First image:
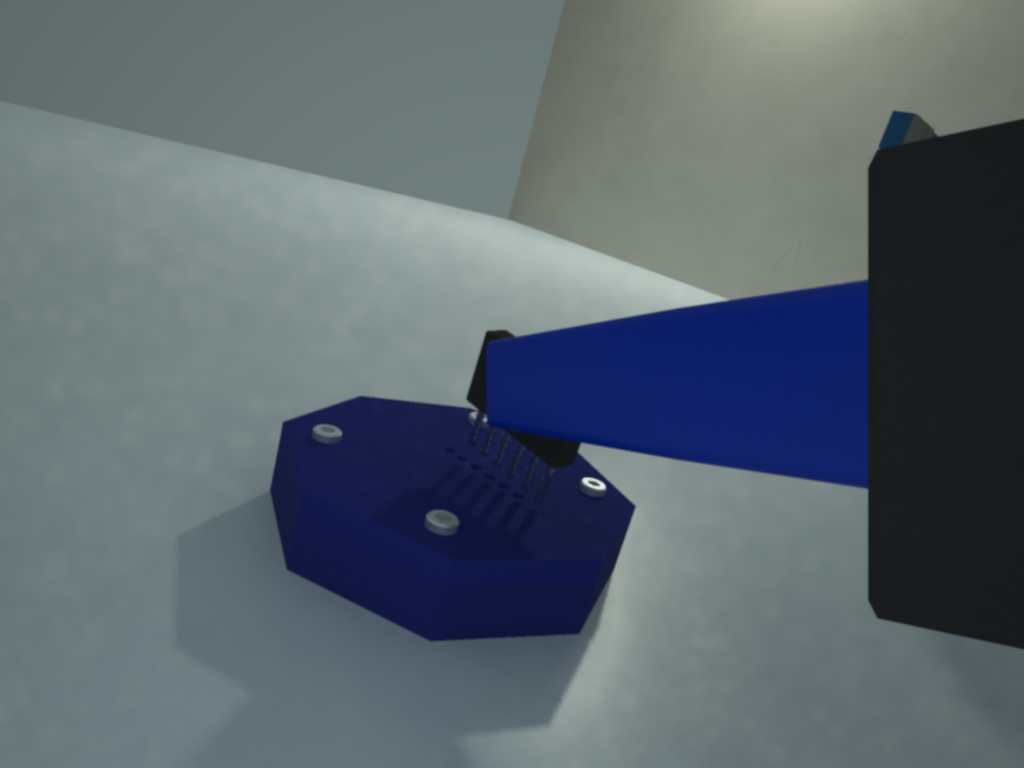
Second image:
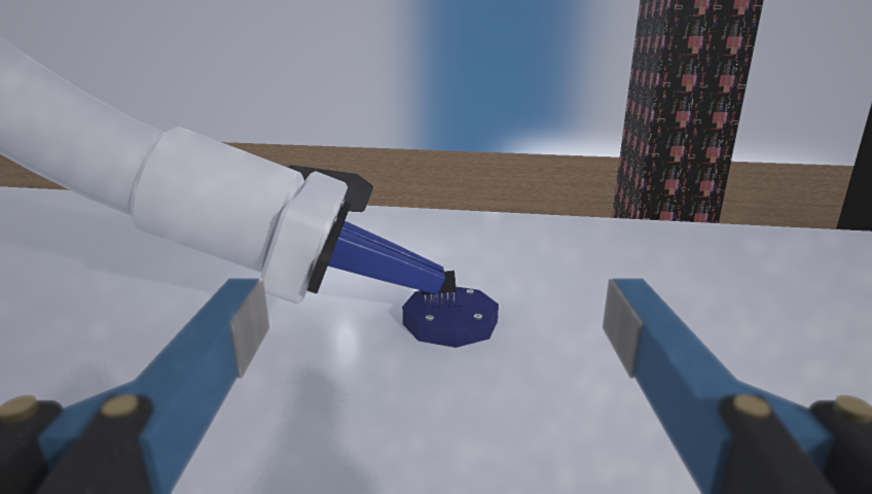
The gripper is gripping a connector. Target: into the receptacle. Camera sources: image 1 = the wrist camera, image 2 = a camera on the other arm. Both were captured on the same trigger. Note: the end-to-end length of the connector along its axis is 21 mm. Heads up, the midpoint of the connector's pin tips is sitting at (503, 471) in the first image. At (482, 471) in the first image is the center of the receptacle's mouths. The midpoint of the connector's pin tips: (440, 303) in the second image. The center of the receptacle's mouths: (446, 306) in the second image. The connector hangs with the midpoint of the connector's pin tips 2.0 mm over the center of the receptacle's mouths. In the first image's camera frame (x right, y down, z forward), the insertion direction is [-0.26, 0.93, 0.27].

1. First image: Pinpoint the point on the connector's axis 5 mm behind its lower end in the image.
(511, 446)

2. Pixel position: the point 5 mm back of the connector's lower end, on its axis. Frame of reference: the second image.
(439, 296)

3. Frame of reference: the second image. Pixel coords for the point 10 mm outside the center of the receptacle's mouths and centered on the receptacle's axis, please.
(446, 292)

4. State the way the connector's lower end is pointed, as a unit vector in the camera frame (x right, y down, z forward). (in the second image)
[0.09, 0.95, 0.30]

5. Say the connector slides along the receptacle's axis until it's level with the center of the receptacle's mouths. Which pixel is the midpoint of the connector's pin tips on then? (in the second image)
(440, 306)

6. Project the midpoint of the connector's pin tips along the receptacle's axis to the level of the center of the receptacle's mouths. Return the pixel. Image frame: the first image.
(500, 482)

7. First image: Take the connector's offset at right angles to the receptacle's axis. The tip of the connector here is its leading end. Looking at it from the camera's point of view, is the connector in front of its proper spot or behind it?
front

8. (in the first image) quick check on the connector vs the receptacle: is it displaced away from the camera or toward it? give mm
toward the camera, 2.4 mm

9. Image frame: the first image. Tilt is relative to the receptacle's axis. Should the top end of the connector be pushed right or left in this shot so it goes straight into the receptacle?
Left.

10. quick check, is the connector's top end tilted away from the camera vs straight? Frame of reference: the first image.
no

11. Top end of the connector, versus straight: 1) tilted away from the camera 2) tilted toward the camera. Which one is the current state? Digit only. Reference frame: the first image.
2

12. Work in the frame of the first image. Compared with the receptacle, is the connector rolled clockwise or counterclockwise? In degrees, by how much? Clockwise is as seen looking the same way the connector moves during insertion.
clockwise, 2 degrees

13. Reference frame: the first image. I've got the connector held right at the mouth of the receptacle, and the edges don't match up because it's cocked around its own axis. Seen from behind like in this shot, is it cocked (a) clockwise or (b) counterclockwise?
a

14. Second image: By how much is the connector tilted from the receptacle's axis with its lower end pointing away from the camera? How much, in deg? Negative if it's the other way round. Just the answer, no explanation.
-3

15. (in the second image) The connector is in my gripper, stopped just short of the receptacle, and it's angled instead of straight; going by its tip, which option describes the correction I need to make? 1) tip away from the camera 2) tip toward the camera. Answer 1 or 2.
1
